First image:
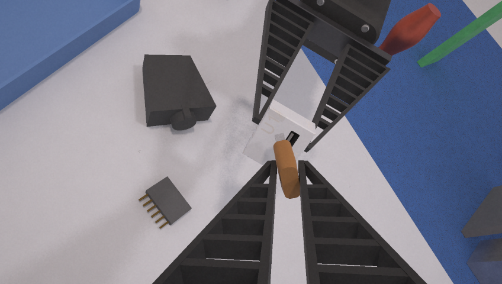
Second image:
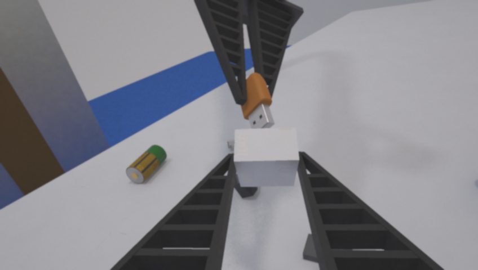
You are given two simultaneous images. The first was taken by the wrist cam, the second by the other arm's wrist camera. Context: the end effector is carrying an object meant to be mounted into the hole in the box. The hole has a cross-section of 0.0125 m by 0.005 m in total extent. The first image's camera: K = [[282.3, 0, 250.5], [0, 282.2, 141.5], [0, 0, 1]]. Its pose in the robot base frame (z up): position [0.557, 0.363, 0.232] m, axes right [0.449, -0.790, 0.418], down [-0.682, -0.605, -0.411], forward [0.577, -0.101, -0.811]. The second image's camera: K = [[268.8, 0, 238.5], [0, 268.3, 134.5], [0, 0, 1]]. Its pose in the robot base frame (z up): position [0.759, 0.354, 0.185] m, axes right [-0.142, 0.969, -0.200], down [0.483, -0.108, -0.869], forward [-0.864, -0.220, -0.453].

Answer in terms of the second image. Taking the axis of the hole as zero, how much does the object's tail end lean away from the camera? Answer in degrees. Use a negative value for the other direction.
0
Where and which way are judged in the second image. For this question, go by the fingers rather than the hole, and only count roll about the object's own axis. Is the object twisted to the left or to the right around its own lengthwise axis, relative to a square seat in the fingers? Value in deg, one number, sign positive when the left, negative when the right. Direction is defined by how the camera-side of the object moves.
-9
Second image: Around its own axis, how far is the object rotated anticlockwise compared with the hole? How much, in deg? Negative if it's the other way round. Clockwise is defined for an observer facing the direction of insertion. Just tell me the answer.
+41
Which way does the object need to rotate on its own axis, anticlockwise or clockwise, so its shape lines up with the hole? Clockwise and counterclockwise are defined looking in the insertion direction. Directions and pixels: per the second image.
clockwise
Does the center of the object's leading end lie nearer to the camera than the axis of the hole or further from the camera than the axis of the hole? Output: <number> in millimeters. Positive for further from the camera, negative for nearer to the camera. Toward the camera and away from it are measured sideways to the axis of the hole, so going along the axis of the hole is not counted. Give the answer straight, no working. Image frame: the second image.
+1
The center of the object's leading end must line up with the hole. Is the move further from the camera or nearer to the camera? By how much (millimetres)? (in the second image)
nearer, 1 mm
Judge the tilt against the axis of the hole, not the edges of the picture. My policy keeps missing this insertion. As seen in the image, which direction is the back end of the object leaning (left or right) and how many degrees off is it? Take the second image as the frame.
Left, 13 degrees
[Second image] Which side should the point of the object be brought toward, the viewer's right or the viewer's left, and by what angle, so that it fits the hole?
The viewer's left, 13°
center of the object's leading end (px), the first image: (281, 144)
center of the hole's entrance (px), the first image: (289, 142)
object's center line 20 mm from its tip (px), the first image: (286, 166)
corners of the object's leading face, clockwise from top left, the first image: (274, 134), (283, 132), (287, 153), (278, 155)
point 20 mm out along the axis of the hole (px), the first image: (286, 159)
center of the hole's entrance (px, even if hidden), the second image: (255, 140)
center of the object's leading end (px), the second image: (263, 130)
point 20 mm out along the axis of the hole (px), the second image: (255, 106)
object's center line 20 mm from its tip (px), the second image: (254, 98)
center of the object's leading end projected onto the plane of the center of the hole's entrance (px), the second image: (264, 140)
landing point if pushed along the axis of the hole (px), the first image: (281, 139)
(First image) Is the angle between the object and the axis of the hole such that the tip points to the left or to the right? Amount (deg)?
left, 12°
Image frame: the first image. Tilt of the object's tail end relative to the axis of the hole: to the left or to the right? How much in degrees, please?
right, 12°
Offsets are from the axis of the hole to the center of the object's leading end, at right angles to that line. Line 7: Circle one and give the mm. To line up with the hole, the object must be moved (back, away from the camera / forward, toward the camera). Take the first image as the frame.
Back, away from the camera, 1 mm
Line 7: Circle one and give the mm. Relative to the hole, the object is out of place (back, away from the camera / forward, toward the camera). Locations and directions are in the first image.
Forward, toward the camera, 1 mm
